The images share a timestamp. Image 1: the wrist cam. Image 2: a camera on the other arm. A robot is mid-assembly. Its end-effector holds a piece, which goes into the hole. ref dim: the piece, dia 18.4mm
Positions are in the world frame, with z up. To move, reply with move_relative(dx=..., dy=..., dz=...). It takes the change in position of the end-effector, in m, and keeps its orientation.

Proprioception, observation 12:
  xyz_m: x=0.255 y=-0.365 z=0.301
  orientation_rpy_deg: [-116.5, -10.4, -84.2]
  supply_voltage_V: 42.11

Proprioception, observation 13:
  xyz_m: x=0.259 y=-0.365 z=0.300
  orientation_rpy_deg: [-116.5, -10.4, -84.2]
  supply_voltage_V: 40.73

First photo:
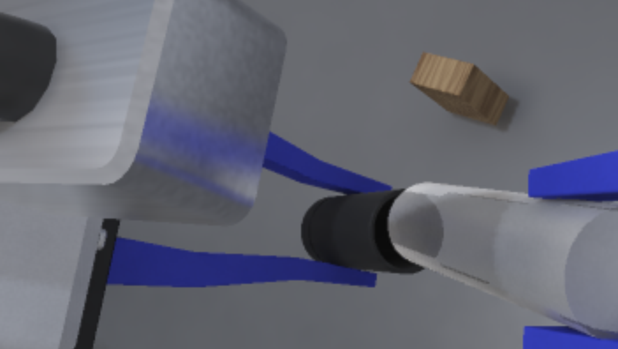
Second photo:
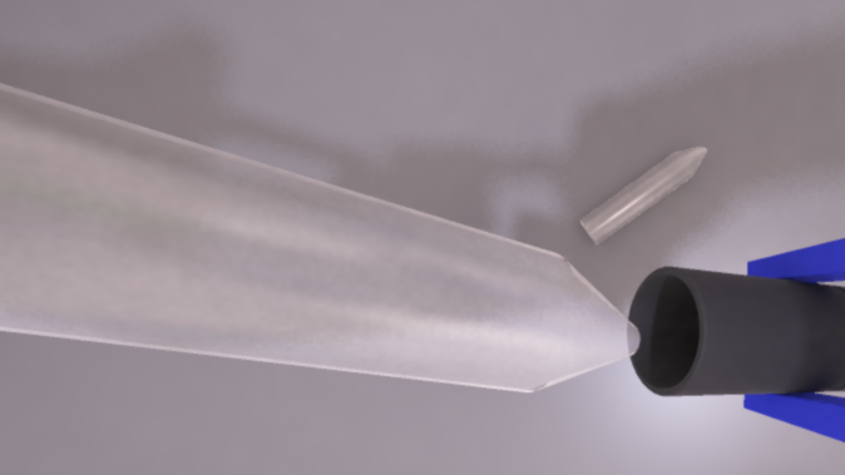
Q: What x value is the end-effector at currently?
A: 0.259
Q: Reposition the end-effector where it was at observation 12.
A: move_relative(dx=-0.004, dy=0.000, dz=0.001)
